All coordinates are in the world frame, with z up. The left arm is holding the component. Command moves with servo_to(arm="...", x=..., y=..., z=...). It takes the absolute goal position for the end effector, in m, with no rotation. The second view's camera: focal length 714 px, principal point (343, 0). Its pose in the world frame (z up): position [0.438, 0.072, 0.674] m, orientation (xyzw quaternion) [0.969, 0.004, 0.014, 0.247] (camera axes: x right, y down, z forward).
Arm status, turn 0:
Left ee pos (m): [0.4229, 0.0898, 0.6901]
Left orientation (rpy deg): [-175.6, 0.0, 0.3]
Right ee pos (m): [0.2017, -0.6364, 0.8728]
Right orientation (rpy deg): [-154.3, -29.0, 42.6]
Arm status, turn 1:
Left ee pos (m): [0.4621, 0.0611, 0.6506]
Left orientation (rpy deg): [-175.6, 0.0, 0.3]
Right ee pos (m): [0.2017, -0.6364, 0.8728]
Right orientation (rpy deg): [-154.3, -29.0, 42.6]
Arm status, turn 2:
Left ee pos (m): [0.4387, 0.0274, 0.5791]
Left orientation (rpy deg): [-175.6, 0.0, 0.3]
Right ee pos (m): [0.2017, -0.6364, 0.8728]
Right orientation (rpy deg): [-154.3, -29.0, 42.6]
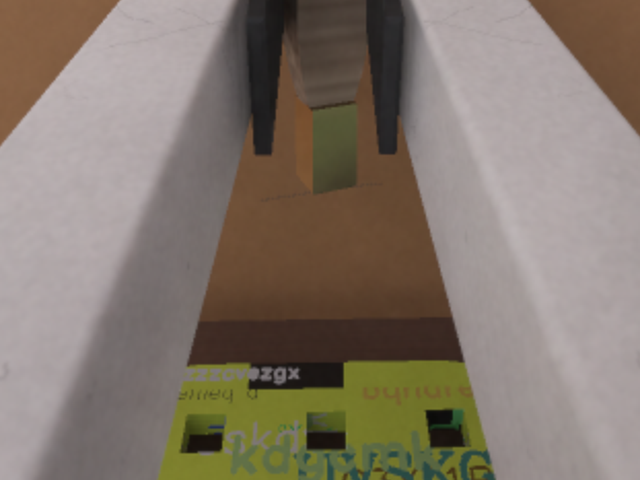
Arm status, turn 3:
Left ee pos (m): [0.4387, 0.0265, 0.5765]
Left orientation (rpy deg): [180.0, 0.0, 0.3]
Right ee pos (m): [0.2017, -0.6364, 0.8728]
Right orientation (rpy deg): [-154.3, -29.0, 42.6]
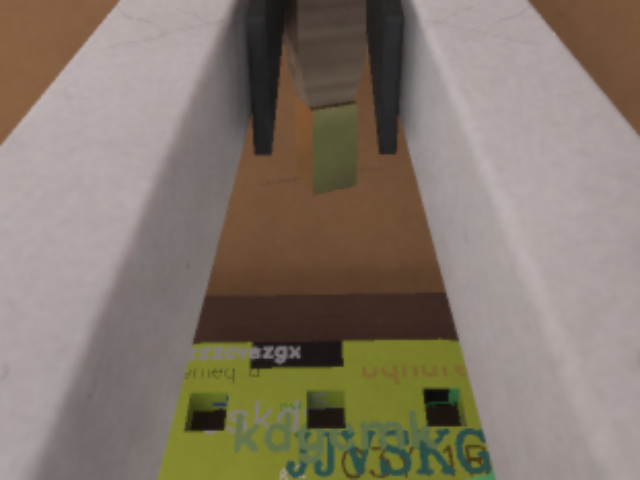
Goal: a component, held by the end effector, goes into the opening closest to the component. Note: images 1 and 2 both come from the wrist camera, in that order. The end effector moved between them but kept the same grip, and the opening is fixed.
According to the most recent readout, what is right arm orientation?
[-154.3, -29.0, 42.6]
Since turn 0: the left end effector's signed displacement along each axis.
[0.0158, -0.0633, -0.1136]
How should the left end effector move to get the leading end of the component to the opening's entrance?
servo_to(arm="left", x=0.4389, y=-0.0289, z=0.5787)
